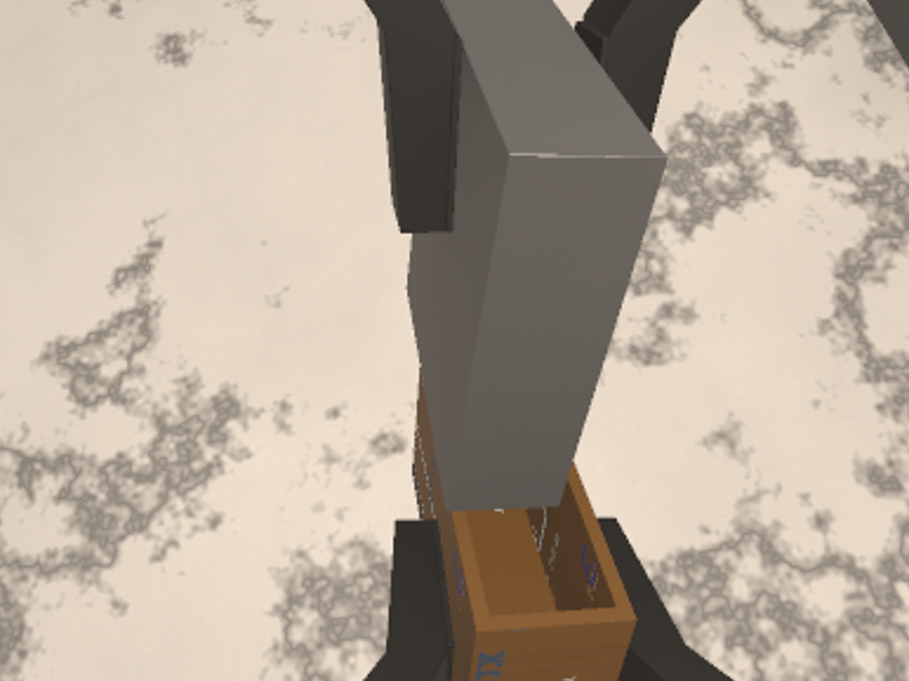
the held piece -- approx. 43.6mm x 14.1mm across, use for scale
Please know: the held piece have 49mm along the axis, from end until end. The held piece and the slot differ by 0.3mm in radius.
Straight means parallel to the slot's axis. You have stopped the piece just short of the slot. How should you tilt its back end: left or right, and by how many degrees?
Left, 3°
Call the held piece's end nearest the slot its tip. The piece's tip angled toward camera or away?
away
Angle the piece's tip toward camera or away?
toward
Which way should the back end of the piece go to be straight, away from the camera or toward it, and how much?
Away from the camera, 5 degrees.
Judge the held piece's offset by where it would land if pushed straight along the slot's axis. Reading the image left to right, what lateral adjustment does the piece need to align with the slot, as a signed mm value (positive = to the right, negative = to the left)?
+7 mm
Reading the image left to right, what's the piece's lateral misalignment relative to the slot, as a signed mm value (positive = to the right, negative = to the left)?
-7 mm
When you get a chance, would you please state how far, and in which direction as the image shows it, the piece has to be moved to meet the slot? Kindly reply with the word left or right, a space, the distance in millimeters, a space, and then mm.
right 7 mm
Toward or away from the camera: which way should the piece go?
Toward the camera
